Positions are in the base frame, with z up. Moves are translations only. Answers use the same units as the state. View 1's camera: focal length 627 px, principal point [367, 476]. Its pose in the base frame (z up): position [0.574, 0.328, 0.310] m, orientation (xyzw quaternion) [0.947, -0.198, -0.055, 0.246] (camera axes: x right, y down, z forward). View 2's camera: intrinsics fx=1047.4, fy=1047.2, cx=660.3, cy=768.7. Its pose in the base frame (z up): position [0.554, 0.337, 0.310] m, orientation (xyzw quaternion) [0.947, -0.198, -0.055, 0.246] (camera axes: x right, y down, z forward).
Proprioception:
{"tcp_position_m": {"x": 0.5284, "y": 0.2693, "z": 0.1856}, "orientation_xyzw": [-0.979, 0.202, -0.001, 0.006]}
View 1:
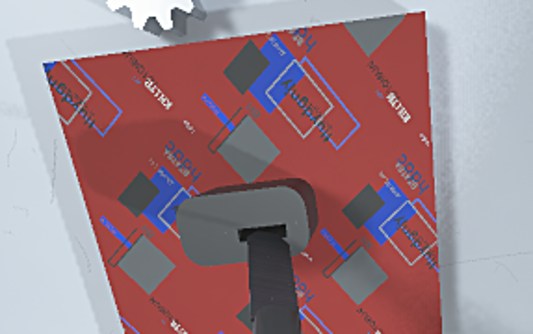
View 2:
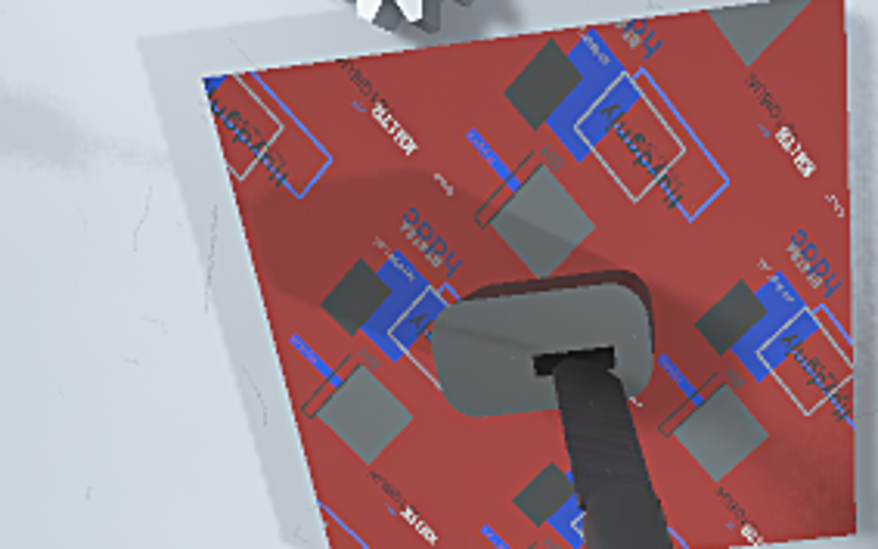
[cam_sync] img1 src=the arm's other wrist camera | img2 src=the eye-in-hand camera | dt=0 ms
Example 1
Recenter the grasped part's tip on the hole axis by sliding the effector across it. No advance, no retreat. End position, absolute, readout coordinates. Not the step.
{"x": 0.5264, "y": 0.2701, "z": 0.1856}

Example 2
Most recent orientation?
[-0.979, 0.202, -0.001, 0.006]
